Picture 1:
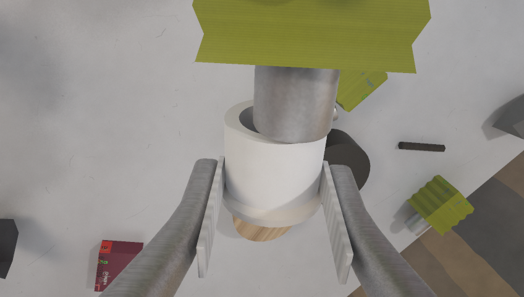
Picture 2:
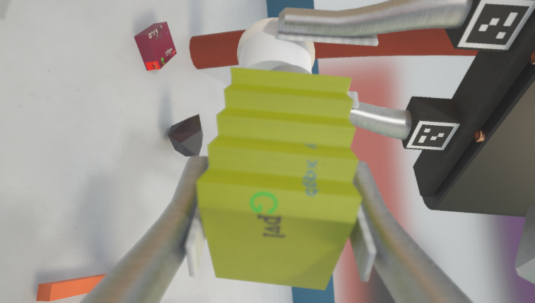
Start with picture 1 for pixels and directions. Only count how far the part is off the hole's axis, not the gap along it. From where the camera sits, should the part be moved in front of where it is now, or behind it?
behind

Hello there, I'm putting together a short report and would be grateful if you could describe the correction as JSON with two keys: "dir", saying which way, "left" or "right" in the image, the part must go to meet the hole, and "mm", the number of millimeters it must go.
{"dir": "left", "mm": 3.7}

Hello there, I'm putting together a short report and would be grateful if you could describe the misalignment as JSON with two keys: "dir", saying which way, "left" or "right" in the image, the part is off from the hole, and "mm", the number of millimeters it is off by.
{"dir": "right", "mm": 3.7}

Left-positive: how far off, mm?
-3.7 mm

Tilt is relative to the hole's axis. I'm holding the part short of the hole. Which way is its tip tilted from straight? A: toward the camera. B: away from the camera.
A

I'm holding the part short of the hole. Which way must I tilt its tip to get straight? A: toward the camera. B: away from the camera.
B
